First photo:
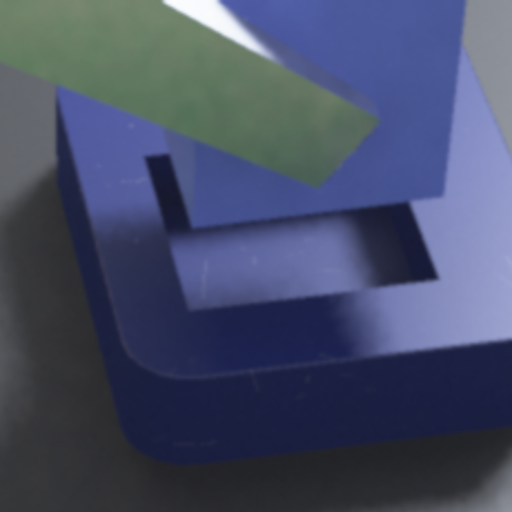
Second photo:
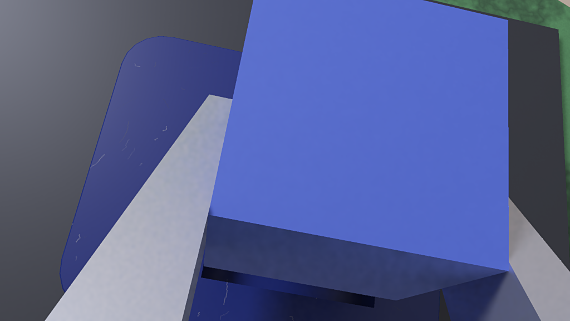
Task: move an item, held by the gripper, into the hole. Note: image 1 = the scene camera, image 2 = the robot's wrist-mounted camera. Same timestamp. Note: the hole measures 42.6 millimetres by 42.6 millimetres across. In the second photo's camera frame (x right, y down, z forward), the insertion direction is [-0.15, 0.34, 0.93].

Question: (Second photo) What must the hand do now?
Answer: It's lined up and straight, so slide it straight in.
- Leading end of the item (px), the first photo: (291, 135)
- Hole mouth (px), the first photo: (288, 216)
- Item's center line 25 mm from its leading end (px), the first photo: (299, 8)
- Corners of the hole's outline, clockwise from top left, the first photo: (143, 156), (381, 127), (440, 280), (189, 310)
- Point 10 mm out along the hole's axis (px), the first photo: (291, 169)
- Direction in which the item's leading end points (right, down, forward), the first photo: [0.06, 0.65, 0.76]
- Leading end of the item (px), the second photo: (314, 190)
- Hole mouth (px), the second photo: (301, 208)
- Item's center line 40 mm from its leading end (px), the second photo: (368, 116)
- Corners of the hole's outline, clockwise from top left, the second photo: (234, 117), (387, 148), (374, 308), (200, 277)
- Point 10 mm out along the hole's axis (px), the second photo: (308, 197)
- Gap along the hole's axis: 1.70 cm
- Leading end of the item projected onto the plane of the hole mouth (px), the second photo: (300, 209)
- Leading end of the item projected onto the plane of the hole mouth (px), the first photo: (285, 216)
